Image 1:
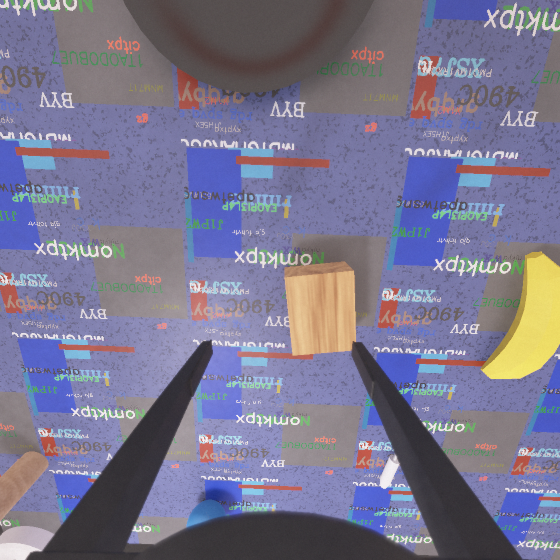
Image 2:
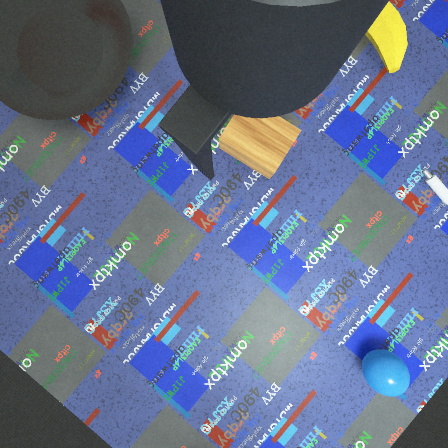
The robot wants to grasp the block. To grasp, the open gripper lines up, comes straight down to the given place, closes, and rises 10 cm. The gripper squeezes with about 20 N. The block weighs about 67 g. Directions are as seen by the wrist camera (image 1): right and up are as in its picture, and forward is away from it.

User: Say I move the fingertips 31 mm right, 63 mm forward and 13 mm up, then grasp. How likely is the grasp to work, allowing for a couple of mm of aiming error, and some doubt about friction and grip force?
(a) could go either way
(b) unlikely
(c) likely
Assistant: c

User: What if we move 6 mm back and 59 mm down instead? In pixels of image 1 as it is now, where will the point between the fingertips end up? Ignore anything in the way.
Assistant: (282, 455)

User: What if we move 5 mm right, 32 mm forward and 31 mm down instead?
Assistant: (288, 380)
